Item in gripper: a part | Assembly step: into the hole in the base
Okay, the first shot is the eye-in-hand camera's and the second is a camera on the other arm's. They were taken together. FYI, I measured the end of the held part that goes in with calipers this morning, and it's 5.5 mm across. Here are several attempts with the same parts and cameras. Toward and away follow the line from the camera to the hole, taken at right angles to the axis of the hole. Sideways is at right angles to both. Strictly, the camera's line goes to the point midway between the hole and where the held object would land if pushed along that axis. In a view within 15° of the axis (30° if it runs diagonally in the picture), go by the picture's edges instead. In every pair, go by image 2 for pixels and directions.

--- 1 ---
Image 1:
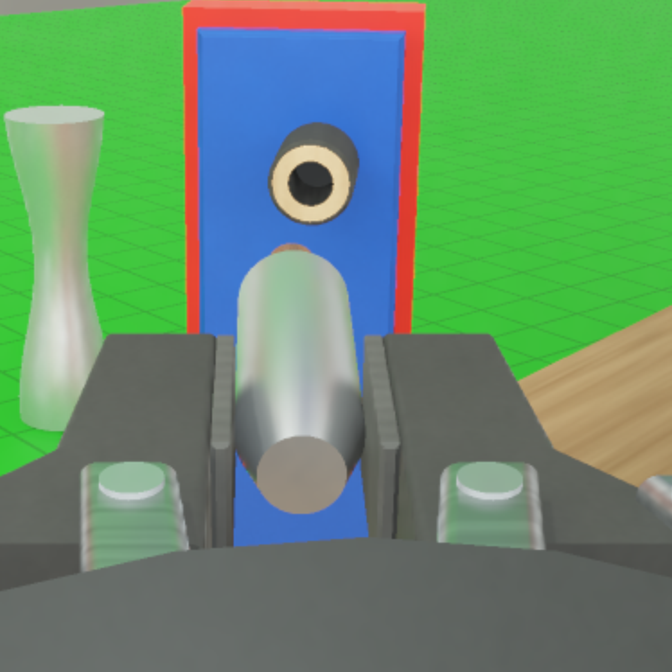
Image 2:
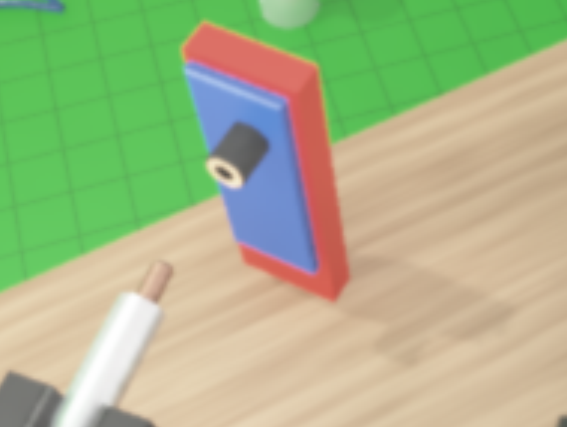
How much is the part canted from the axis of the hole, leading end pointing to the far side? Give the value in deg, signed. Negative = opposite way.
-2
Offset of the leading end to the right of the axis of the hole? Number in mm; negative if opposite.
+1
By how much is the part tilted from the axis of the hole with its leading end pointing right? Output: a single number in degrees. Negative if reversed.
-8
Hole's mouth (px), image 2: (224, 173)

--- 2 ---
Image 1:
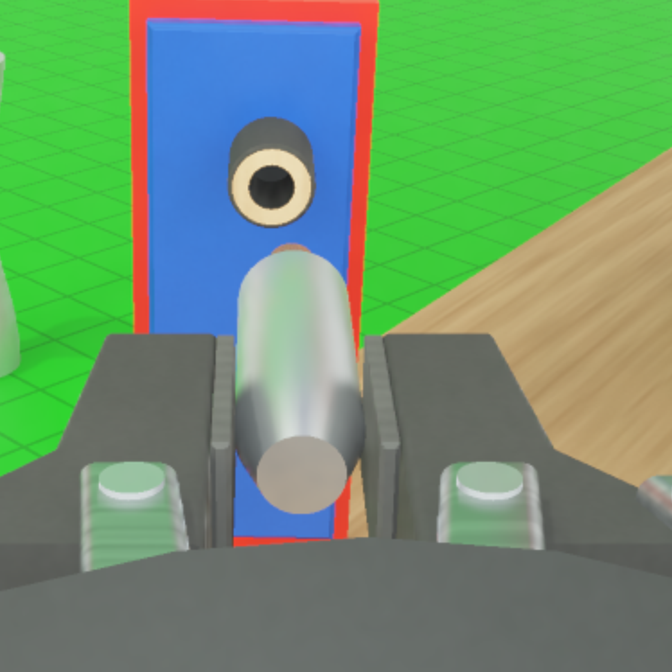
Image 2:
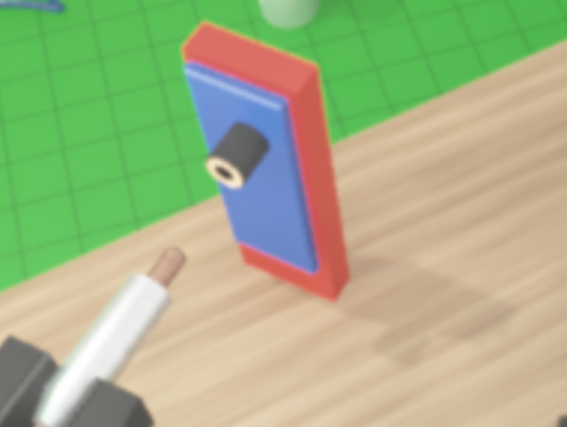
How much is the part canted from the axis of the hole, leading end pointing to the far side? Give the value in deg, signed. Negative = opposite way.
0
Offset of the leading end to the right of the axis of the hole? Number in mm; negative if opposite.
+2
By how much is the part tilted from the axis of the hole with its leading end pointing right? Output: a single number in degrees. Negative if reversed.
0
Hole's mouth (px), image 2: (224, 173)

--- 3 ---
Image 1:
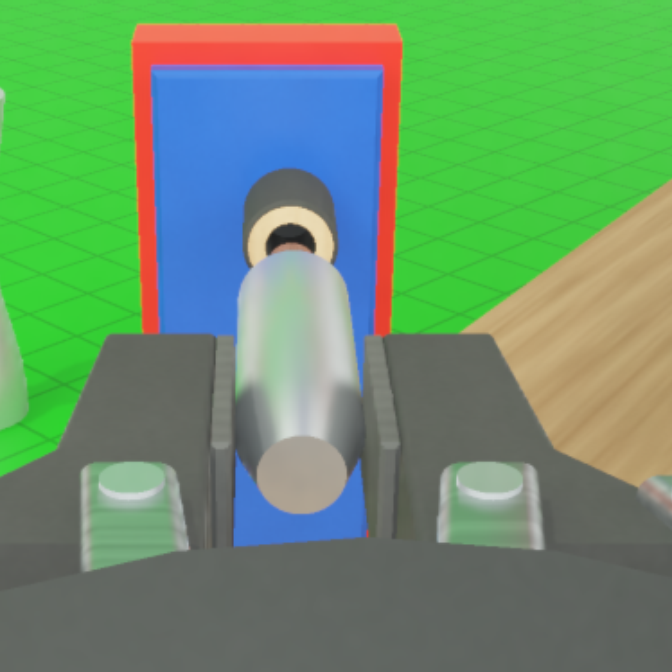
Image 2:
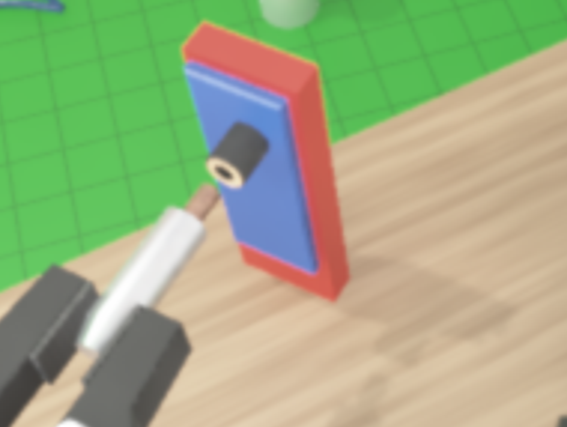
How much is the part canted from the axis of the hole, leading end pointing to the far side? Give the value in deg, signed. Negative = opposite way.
0
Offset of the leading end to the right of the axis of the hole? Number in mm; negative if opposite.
0
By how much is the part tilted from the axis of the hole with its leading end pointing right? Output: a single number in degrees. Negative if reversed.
0
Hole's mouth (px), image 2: (224, 173)

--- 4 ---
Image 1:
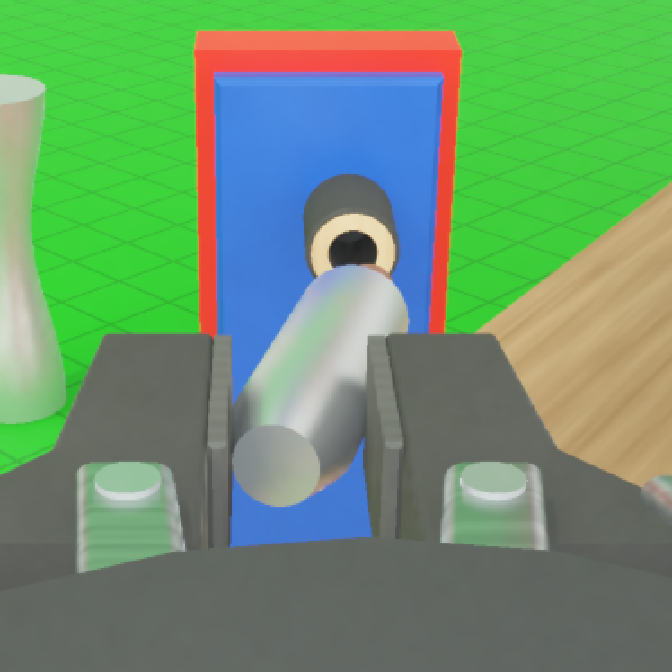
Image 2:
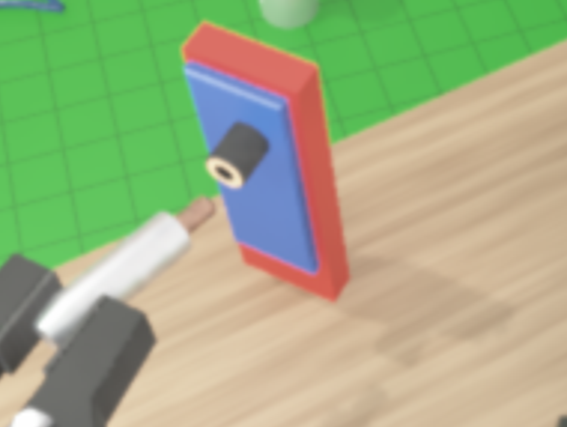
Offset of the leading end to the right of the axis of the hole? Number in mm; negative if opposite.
+1
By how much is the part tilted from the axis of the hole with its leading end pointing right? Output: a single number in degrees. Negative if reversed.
+14
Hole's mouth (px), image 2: (224, 173)

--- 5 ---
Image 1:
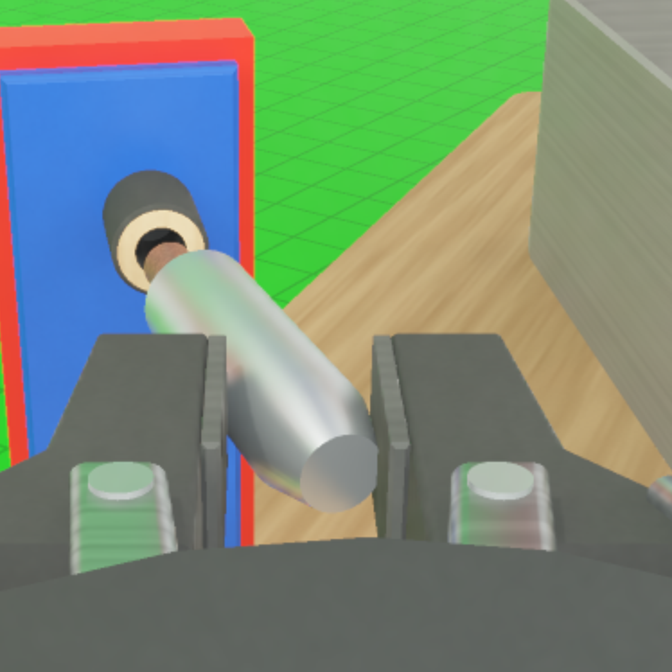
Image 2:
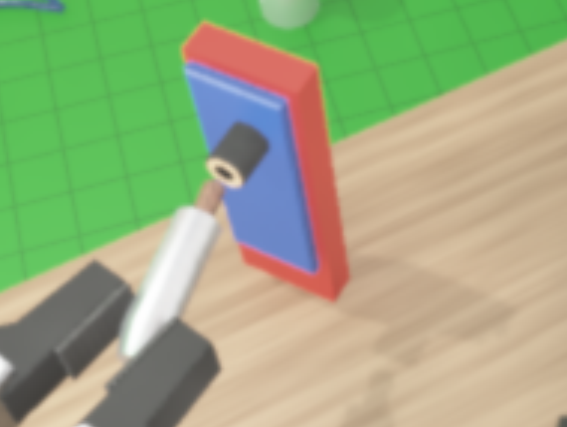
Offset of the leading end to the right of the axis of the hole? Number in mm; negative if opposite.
0
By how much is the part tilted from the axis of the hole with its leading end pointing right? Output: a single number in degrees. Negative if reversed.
-10
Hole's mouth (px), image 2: (224, 173)
